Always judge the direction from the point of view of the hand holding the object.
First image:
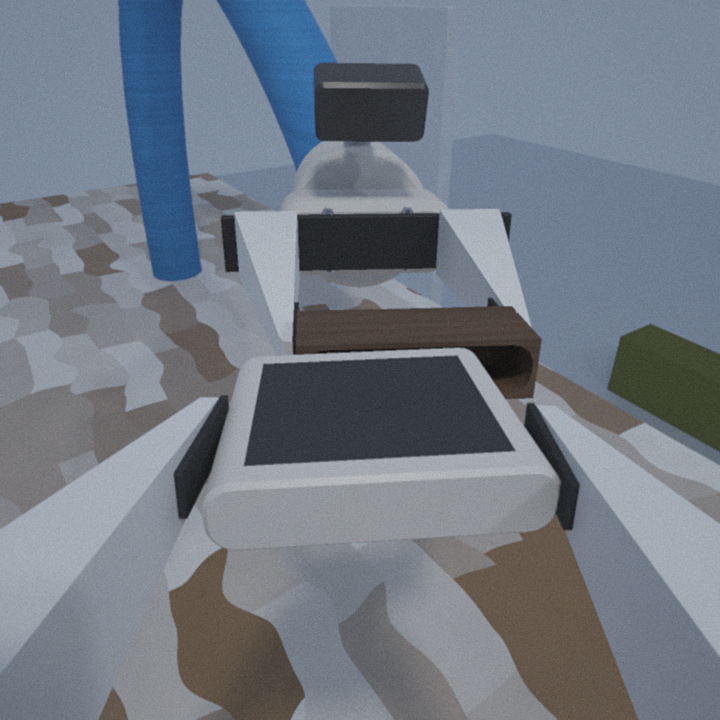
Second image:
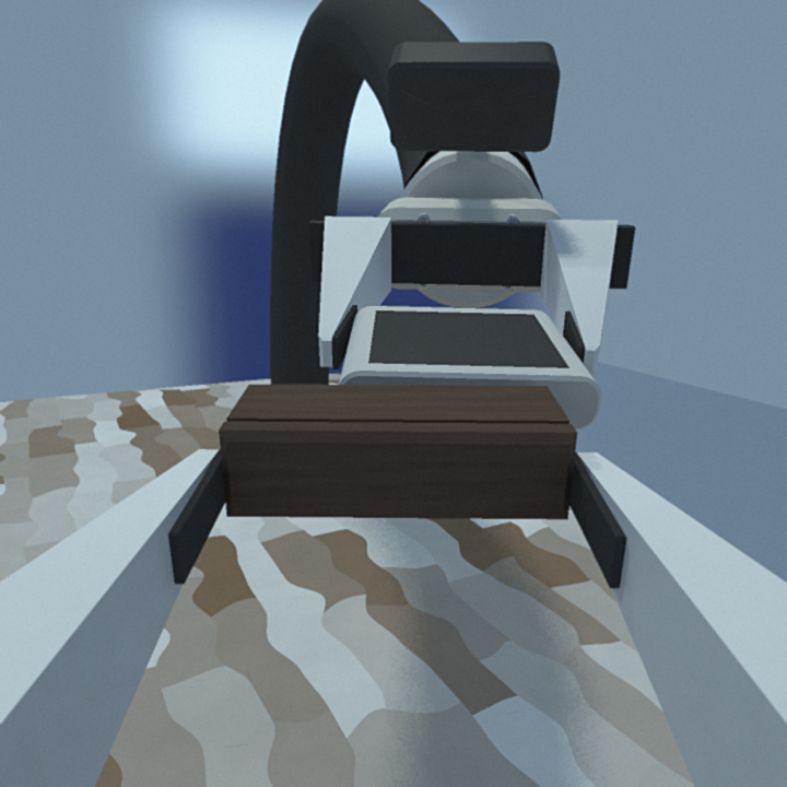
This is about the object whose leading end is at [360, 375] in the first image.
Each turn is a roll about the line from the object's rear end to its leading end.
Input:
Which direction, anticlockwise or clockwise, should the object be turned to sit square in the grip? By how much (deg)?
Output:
clockwise, 2°
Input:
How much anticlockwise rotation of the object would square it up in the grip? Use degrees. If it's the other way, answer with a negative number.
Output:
-2
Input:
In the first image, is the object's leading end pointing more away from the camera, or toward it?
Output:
away
